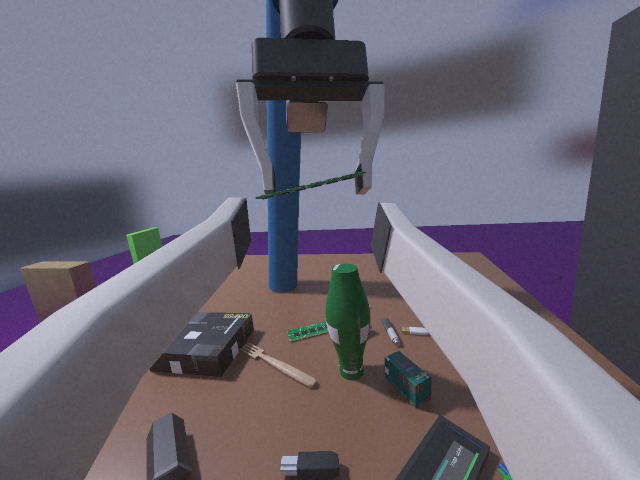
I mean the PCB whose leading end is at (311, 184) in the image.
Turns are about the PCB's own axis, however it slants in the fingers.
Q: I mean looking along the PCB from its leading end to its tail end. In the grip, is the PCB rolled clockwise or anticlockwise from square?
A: anticlockwise
